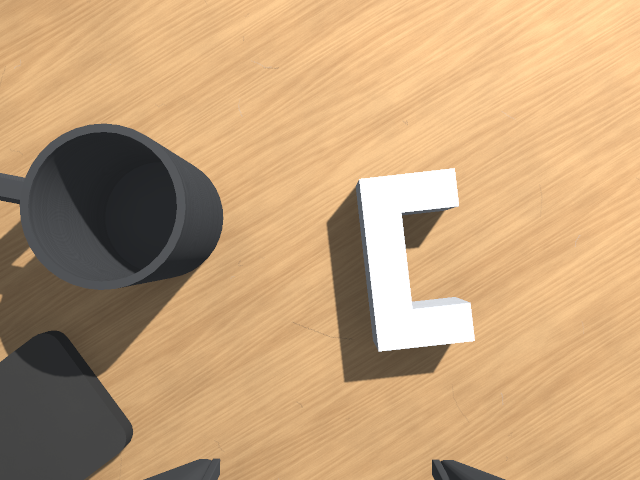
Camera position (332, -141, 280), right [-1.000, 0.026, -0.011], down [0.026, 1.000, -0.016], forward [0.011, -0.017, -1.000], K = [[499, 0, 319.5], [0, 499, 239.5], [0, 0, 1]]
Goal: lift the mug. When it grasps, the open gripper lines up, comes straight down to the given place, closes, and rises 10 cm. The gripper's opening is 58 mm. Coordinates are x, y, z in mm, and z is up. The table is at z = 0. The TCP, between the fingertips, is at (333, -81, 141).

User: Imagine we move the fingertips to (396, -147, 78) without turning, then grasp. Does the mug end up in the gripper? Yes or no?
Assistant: No

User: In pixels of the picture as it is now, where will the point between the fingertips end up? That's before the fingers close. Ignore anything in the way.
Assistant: (166, 238)

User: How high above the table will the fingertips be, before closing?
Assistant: 78 mm
